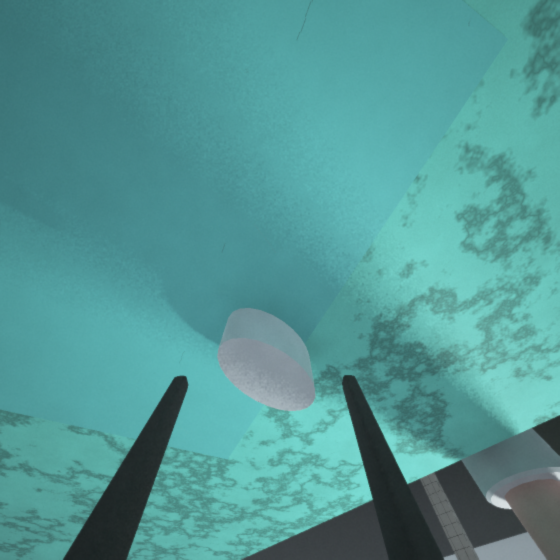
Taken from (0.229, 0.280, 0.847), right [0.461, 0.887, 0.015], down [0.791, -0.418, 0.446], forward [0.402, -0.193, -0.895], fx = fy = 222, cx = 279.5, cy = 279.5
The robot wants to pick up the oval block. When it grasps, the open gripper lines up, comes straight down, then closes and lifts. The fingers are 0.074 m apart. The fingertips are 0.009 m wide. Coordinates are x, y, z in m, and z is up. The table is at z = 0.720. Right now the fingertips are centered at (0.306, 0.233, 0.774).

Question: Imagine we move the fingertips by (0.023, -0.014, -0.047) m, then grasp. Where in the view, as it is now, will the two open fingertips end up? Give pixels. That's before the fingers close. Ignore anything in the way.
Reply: (215, 351) and (318, 351)

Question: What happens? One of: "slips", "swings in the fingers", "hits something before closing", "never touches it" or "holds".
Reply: holds
